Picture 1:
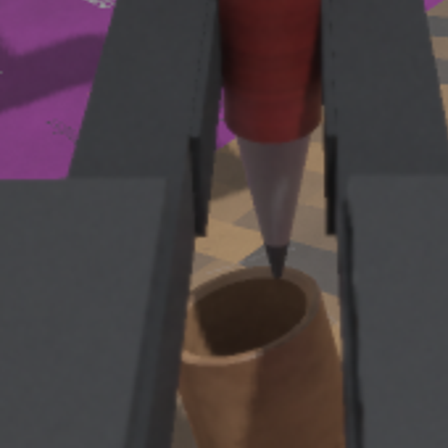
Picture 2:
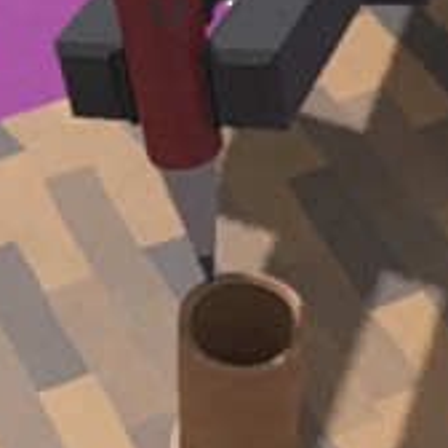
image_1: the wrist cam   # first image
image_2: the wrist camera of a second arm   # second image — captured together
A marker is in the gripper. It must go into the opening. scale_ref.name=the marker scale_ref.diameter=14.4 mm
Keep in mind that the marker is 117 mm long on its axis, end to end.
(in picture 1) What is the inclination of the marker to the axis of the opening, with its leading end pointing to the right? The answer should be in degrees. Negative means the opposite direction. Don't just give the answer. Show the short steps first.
Leading end at (277, 275)
30 mm back along its center line: (272, 115)
If it were straight, that would be at (228, 108)
The difference has a component of 39.8 px to the right
At about 6.71 px/mm, that's 39.8 / 6.71 = 5.9 mm
Its upper end leans asin(5.9 / 30) = 11° that way, so its leading end points to the left
Answer: -11

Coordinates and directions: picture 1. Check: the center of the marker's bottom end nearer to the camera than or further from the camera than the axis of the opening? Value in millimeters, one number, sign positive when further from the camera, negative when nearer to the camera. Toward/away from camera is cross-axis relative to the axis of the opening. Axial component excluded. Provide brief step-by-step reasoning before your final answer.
Picture 1: leading end at (277, 275), opening at (240, 311)
Picture 2: leading end at (210, 280), opening at (242, 320)
Let g be the gap along the axis, d the offset away from picture 1's camera, and s the offset to the right in picture 1
s ≈ 7.4 mm
In picture 1 it looks 3.4 mm out along the axis: 0.85 g + 0.52 d - 0.01 s = 3.4
In picture 2 it looks 7.5 mm out along the axis: 0.65 g - 0.75 d + 0.08 s = 7.5
Solving: g = 6.4 mm, d = -3.7 mm
Answer: -3.7

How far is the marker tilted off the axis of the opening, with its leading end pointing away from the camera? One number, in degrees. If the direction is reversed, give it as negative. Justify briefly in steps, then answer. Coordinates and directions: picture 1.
If it were straight, the marker would be seen about 60° from end-on
It's seen about 51° from end-on
Its upper end leans 60 - 51 = 9° nearer to the camera, so its leading end points further from the camera
Answer: 9

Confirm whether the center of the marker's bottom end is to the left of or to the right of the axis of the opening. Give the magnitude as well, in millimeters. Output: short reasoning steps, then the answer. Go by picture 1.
Leading end at (277, 275), opening at (240, 311)
Gap along the axis ≈ 6.4 mm
Pushed straight in, it lands at (287, 309)
Its miss has a component of 45.7 px to the right
Scale that way ≈ 6.21 px/mm
Offset = 45.7 / 6.21 = 7.4 mm
Answer: 7.4 mm right
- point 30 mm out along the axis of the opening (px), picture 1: (190, 149)
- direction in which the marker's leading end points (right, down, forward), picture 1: [0.02, 0.88, 0.48]
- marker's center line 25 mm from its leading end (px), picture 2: (189, 170)
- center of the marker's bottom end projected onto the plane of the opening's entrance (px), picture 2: (210, 301)
